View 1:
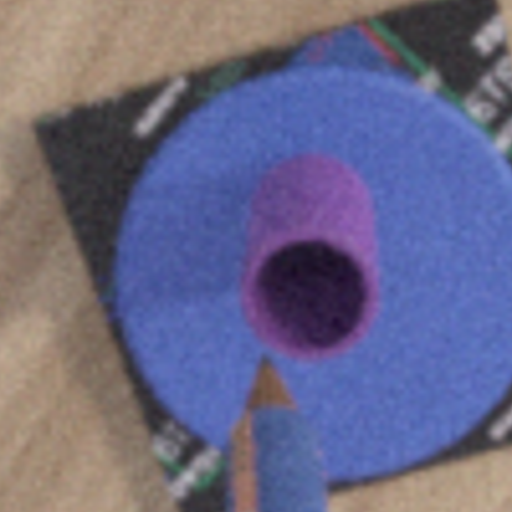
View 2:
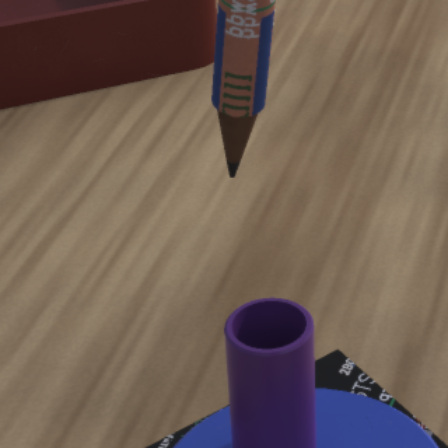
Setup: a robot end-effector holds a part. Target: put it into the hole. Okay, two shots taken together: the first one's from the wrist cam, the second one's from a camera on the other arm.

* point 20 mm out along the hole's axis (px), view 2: (264, 225)
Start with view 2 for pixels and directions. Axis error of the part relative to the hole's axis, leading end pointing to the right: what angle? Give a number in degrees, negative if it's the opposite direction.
-6
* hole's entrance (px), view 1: (309, 296)
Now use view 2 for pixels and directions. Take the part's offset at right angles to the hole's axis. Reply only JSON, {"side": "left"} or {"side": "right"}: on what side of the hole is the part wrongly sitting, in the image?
{"side": "left"}
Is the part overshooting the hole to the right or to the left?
left
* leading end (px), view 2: (232, 176)
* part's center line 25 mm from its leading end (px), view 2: (243, 44)
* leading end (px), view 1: (265, 357)
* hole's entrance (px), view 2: (269, 324)
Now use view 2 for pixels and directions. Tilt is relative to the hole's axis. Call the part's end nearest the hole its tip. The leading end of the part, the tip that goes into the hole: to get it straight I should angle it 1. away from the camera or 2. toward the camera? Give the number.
2
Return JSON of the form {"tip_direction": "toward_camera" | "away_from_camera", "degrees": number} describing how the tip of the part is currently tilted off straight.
{"tip_direction": "away_from_camera", "degrees": 8}
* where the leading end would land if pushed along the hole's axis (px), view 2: (240, 316)
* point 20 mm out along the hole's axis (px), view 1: (308, 364)
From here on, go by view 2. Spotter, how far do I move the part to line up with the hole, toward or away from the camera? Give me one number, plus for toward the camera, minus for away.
+3 mm
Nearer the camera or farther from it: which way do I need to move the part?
Nearer the camera.
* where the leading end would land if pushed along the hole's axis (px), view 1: (273, 262)
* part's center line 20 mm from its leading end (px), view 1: (276, 481)
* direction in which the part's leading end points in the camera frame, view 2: [-0.18, 0.77, 0.62]
